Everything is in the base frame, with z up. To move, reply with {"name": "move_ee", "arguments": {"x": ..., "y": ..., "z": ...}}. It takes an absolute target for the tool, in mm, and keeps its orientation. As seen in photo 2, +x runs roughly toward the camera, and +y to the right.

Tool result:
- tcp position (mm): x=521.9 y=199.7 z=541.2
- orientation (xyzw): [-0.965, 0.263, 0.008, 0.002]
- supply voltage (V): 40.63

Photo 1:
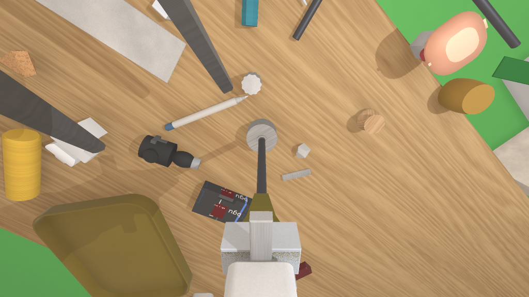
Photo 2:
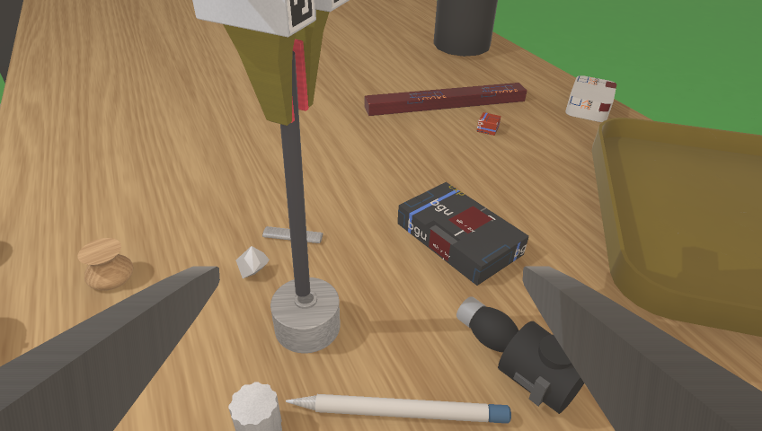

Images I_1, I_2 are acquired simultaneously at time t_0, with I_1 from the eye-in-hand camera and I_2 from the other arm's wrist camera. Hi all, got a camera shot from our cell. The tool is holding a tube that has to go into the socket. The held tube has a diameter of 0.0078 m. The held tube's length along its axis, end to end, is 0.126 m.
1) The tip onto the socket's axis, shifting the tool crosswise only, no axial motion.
{"name": "move_ee", "arguments": {"x": 520.2, "y": 200.7, "z": 541.2}}
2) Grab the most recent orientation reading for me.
[-0.965, 0.263, 0.008, 0.002]
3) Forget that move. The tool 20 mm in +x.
{"name": "move_ee", "arguments": {"x": 541.9, "y": 199.7, "z": 541.2}}
